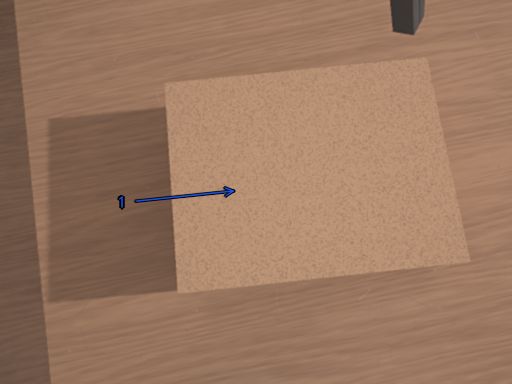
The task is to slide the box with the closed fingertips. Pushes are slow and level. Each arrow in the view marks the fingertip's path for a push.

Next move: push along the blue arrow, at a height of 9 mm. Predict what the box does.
It slides along with almost no turn.
